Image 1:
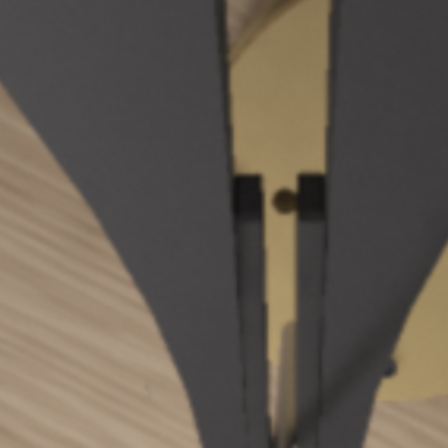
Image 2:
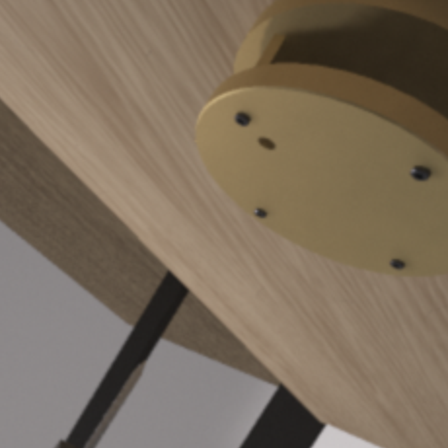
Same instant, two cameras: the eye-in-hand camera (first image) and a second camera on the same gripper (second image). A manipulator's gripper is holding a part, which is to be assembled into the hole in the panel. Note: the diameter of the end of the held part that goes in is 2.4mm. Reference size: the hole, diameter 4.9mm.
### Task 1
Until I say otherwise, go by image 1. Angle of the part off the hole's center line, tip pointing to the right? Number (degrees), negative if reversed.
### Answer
2

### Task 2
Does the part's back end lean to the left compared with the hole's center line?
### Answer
yes

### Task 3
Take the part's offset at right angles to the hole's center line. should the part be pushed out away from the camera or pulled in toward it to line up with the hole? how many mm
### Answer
pushed out away from the camera, 4 mm

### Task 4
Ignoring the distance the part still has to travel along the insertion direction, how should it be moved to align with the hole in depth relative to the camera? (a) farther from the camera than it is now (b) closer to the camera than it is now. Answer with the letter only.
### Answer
a
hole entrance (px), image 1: (285, 201)
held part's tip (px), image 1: (291, 320)
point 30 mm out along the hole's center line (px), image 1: (284, 262)
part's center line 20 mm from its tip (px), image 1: (286, 392)
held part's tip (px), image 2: (145, 361)
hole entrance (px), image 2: (266, 143)
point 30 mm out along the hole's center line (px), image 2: (202, 249)
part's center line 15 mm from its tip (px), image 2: (113, 411)
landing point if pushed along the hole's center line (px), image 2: (279, 141)
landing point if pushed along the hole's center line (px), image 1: (291, 176)

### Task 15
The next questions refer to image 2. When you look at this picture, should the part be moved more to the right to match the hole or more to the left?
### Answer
left
